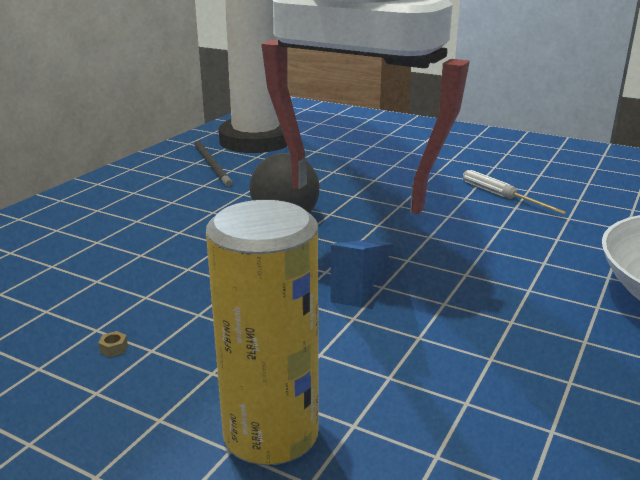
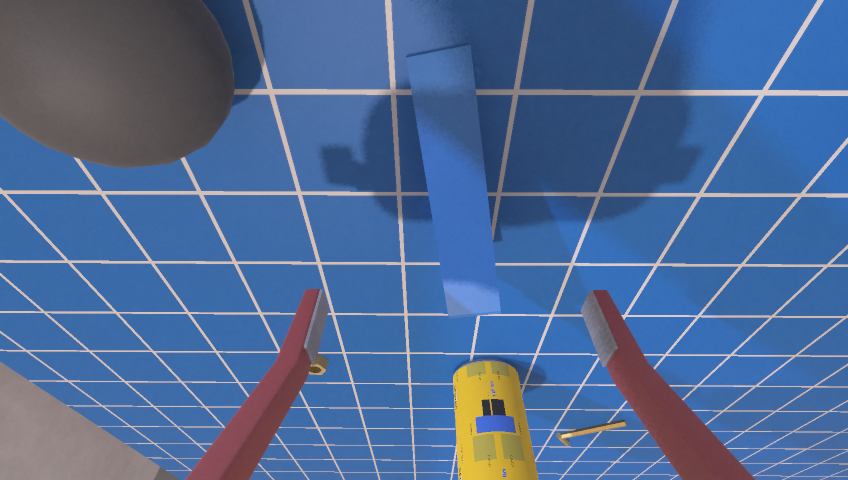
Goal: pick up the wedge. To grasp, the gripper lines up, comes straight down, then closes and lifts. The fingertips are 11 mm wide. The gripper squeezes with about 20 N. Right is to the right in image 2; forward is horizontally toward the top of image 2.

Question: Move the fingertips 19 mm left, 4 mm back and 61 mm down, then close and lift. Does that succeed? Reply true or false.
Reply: true

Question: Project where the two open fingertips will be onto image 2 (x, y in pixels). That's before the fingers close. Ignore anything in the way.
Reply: (316, 204) and (503, 205)

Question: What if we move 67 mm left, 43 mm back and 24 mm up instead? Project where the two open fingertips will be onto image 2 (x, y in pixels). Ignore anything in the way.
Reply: (158, 418) and (395, 420)

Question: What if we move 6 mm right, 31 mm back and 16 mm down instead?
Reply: (359, 315) and (565, 316)

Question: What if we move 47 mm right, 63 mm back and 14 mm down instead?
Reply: (449, 358) and (632, 359)

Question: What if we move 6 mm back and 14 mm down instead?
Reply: (336, 281) and (568, 282)
